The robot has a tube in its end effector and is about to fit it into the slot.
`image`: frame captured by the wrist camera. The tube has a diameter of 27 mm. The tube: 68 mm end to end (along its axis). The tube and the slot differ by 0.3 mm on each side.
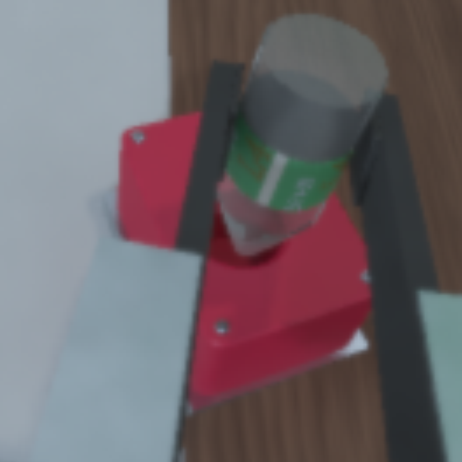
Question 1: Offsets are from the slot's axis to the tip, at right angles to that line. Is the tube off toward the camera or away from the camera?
toward the camera
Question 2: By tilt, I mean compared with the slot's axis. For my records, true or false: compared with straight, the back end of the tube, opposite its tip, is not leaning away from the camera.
False
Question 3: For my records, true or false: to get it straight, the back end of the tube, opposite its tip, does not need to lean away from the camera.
True
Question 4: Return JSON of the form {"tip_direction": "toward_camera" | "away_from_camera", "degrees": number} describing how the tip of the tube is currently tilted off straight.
{"tip_direction": "toward_camera", "degrees": 4}
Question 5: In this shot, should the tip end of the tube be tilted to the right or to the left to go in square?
It should be tilted to the right.
